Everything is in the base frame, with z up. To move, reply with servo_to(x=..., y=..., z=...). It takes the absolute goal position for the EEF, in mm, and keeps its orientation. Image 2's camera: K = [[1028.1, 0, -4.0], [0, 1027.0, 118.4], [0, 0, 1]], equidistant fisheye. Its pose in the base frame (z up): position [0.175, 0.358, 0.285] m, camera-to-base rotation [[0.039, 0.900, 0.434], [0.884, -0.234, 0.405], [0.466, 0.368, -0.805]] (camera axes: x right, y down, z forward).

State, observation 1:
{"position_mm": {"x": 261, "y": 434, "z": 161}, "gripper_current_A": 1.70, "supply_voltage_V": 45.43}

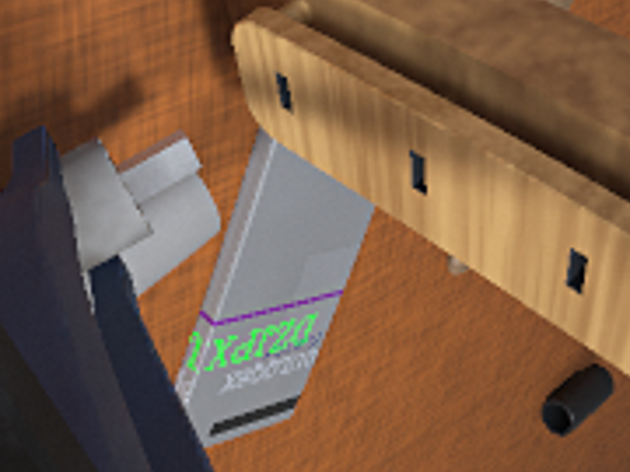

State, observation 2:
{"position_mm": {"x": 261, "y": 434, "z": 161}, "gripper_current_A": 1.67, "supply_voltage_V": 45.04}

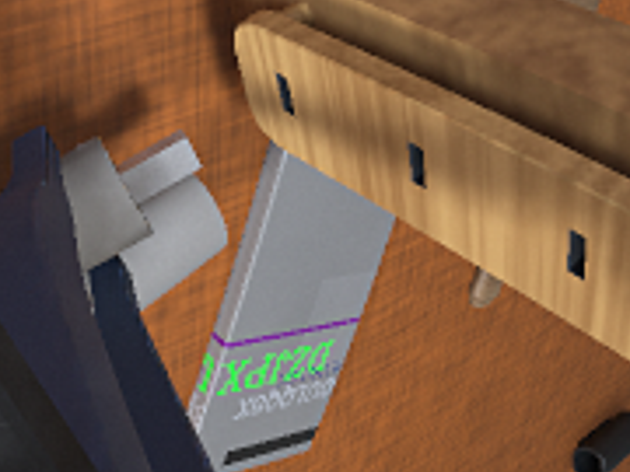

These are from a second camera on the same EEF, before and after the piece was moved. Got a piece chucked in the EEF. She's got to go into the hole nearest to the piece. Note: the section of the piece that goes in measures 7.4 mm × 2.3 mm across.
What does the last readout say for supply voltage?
45.04 V
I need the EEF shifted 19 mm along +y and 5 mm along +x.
servo_to(x=266, y=453, z=161)
